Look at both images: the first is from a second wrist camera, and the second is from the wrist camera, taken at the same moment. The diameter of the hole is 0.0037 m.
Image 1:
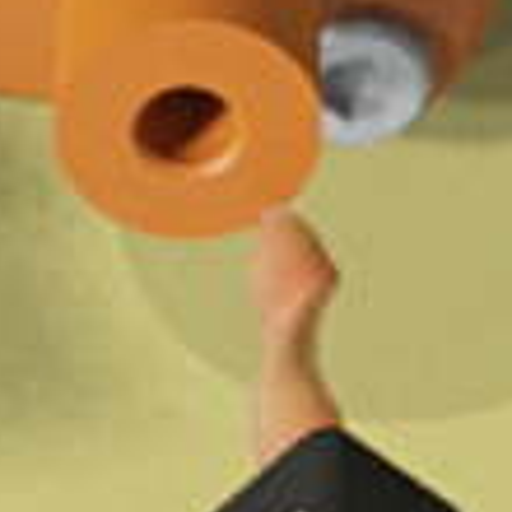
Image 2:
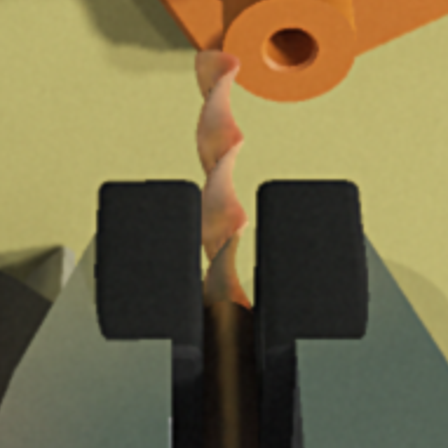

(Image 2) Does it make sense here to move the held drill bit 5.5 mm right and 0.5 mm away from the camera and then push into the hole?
Yes. It's already straight, so go ahead.
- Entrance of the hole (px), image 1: (188, 132)
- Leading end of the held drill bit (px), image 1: (294, 236)
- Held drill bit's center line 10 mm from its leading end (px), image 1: (298, 402)
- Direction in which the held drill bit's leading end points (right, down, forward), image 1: [-0.01, -0.60, 0.80]
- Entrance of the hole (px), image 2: (290, 49)
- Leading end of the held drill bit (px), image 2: (217, 59)
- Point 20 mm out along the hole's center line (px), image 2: (303, 227)
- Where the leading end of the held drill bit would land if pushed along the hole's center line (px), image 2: (217, 48)
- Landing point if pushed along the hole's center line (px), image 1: (294, 214)
